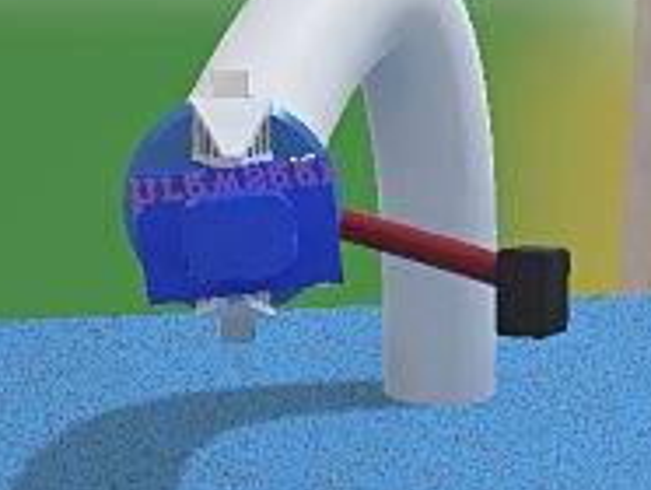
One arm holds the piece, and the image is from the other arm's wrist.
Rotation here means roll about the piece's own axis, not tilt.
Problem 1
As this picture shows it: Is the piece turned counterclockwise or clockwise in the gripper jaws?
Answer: counterclockwise

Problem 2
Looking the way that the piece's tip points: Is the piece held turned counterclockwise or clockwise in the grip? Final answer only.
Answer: clockwise

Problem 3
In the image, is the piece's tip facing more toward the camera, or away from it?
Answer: toward

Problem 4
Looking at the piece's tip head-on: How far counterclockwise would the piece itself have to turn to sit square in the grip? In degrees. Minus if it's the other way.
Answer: -6

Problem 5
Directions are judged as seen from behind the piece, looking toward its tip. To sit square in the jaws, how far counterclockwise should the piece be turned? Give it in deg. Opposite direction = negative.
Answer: 6
